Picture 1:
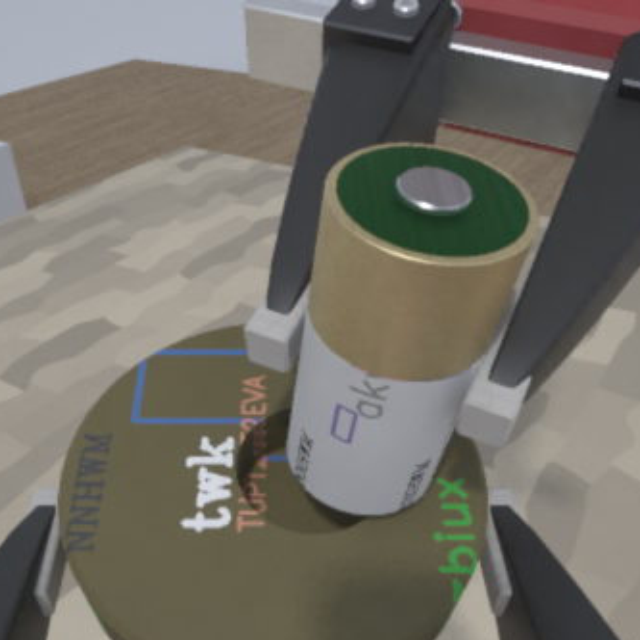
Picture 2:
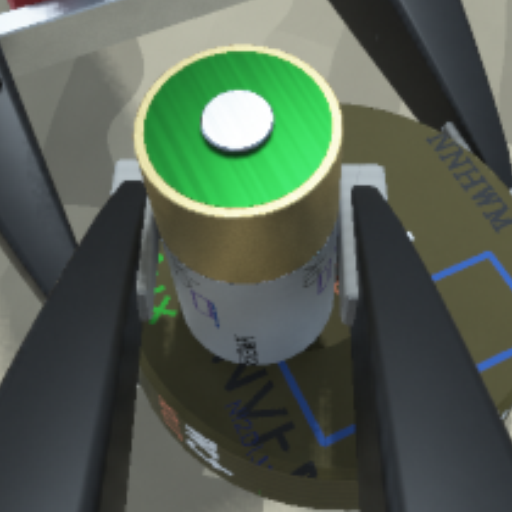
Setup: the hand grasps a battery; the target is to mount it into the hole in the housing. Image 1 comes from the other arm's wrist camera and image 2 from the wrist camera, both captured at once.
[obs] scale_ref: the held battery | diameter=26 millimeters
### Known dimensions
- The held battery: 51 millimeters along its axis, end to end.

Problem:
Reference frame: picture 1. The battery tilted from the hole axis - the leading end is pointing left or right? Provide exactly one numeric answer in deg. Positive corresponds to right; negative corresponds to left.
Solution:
-4
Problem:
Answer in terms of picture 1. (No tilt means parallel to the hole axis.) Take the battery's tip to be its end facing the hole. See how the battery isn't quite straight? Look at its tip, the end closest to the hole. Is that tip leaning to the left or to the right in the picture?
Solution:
Left
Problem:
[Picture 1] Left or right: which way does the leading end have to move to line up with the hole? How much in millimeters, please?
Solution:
left, 8.1 mm
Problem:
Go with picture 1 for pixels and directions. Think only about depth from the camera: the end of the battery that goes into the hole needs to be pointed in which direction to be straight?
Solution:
Away from the camera
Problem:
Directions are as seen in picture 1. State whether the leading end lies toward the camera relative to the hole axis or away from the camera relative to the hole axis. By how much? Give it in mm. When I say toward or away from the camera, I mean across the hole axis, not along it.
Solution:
away, 1.9 mm
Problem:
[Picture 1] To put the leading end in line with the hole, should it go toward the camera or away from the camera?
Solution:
toward
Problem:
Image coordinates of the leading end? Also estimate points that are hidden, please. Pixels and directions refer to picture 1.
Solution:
(360, 454)
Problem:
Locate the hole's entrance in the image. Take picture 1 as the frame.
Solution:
(312, 465)
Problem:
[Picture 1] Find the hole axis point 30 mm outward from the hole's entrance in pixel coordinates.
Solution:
(322, 349)
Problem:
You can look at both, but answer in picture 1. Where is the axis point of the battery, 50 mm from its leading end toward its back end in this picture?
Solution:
(432, 196)
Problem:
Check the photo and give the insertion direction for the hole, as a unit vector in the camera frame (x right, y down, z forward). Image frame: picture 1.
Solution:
[0.00, 0.57, 0.82]
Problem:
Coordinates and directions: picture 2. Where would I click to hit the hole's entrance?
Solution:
(298, 278)
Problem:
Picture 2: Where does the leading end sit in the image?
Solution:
(257, 291)
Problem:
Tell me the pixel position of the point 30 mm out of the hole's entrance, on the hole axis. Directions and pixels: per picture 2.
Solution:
(304, 176)
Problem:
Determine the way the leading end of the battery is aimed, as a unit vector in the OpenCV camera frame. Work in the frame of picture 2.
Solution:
[0.05, 0.56, 0.83]
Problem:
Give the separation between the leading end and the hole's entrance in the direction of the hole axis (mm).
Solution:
2.7 mm
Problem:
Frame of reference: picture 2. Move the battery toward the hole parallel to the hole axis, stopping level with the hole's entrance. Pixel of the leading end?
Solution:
(257, 299)
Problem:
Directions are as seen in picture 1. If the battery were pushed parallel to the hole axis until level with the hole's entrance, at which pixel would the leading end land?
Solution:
(358, 462)
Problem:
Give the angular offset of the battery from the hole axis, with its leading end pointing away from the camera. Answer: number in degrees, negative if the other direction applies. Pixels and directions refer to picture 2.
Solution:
5
